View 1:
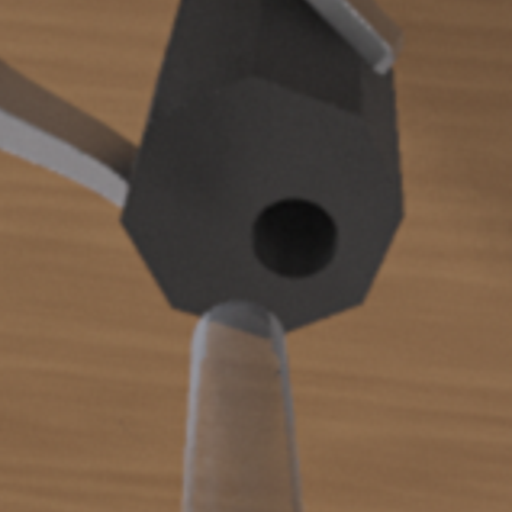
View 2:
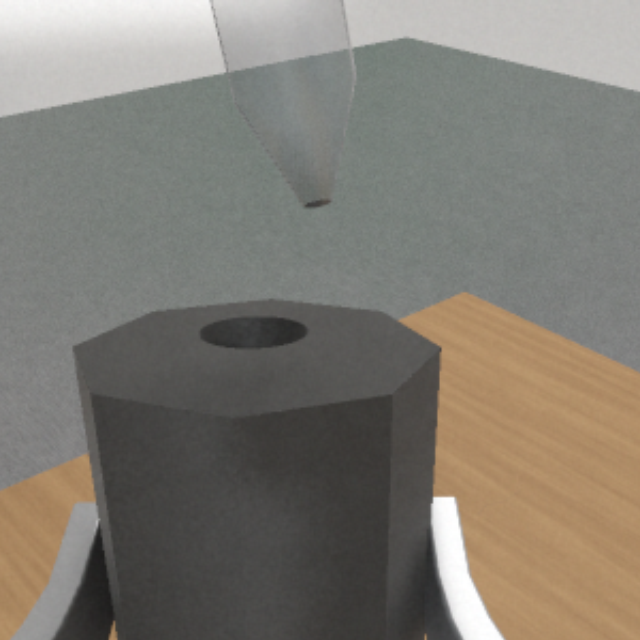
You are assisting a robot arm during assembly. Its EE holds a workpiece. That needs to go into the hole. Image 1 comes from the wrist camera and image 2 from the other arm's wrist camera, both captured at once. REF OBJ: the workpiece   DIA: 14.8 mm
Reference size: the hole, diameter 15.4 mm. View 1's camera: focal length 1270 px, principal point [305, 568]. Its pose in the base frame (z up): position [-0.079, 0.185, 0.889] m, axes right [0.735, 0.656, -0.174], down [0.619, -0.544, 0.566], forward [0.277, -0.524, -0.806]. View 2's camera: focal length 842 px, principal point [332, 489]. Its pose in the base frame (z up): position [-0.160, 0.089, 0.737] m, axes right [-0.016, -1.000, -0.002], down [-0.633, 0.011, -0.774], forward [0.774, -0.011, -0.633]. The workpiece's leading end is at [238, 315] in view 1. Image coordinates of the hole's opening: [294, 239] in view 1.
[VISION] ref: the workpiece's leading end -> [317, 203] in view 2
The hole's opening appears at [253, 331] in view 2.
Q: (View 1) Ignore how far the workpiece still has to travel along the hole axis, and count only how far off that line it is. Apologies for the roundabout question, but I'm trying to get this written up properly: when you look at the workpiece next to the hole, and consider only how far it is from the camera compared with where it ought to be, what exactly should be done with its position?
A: Move it closer to the camera

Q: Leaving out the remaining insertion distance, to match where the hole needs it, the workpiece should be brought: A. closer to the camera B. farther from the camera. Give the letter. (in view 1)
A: A

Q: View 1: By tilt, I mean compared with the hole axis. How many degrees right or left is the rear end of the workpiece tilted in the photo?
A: 3° right.

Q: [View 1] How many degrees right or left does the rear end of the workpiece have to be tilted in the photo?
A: 3° left.

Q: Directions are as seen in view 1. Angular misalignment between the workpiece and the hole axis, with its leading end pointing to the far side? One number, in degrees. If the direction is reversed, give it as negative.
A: 11

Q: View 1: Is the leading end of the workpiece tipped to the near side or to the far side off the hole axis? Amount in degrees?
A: far side, 11 deg

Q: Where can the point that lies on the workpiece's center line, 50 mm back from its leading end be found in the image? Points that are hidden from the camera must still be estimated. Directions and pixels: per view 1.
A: [241, 451]

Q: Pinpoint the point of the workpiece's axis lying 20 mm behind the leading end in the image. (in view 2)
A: [282, 27]

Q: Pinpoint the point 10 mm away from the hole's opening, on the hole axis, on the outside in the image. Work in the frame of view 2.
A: [250, 259]

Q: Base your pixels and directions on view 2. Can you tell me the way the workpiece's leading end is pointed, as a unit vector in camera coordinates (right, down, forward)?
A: [0.19, 0.83, 0.52]

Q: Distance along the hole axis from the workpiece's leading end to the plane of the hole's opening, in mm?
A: 17.7 mm

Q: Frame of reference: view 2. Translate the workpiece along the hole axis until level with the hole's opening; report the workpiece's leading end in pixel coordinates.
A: [319, 339]

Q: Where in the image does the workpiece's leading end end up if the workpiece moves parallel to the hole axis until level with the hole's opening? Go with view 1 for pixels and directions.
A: [244, 262]
